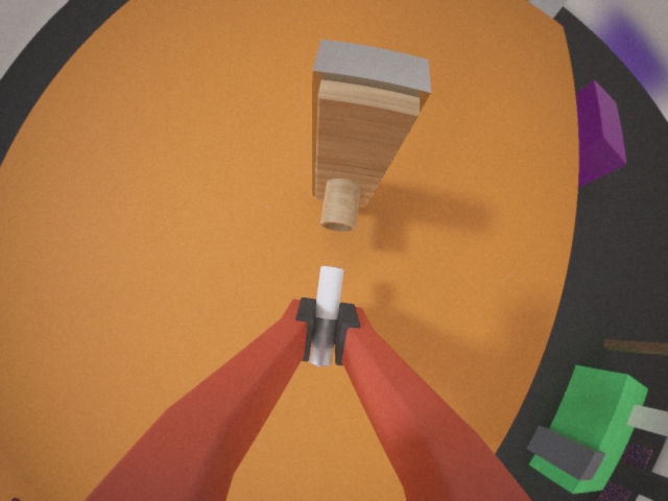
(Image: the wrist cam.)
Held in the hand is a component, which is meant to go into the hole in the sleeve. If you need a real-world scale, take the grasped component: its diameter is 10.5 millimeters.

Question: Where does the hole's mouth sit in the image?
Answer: (338, 227)

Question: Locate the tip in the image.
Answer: (332, 267)

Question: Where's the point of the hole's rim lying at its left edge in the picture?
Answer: (324, 225)

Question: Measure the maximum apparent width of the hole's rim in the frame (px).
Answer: 28

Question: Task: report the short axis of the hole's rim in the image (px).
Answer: 7

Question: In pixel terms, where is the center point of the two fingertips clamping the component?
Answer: (325, 319)

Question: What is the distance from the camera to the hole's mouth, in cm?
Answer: 13.0 cm

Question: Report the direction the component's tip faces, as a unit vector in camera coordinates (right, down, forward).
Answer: [0.13, -0.98, 0.17]

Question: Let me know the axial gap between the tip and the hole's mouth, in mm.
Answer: 19.0

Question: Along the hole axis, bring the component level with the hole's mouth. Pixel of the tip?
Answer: (337, 227)

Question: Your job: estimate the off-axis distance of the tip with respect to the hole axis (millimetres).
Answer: 0.2
